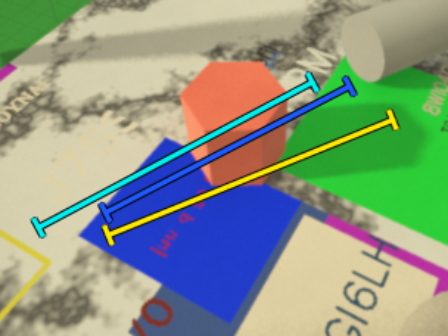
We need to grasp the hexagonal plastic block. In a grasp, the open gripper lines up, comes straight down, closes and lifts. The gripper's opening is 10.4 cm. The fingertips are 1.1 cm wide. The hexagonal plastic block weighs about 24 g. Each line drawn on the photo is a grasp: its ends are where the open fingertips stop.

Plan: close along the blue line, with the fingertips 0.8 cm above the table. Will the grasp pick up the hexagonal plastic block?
Yes
